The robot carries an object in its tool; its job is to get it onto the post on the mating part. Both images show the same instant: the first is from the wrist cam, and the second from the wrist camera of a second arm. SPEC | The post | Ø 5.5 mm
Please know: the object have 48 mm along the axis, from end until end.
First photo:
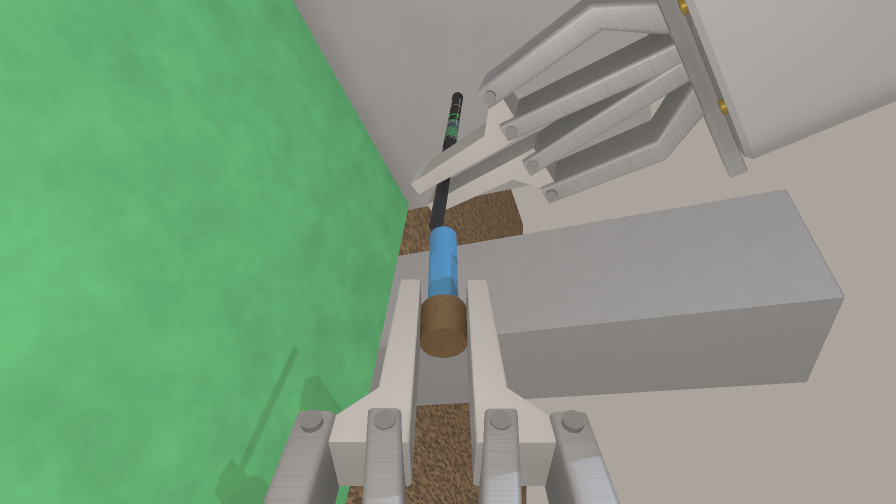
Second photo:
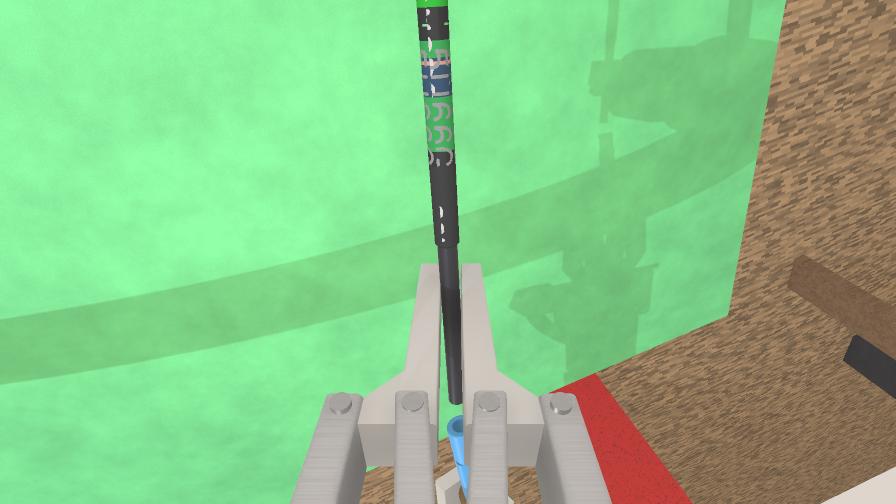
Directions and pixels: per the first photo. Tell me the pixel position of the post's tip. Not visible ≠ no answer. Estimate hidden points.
(436, 226)
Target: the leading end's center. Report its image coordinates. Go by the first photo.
(443, 236)
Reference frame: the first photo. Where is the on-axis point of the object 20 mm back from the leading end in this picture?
(443, 275)
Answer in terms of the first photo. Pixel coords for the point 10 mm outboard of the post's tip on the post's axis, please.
(433, 241)
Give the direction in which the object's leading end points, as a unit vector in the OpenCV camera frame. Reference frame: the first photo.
[-0.01, -0.68, 0.74]
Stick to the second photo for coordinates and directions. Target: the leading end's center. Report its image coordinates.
(460, 425)
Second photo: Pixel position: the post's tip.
(457, 398)
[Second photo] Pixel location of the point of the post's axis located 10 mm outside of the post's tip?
(458, 420)
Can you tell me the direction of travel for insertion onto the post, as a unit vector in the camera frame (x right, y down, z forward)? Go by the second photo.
[-0.05, -0.87, -0.48]
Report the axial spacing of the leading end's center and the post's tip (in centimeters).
0.86
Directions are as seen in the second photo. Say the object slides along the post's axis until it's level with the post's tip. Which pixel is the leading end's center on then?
(459, 406)
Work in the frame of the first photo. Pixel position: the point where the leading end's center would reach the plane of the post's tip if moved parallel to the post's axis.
(445, 223)
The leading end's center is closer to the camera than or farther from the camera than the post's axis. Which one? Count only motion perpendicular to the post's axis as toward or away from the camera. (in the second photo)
closer
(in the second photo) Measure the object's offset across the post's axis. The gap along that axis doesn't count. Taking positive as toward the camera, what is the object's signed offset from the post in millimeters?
+3.6 mm
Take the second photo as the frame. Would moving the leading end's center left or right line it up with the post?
left
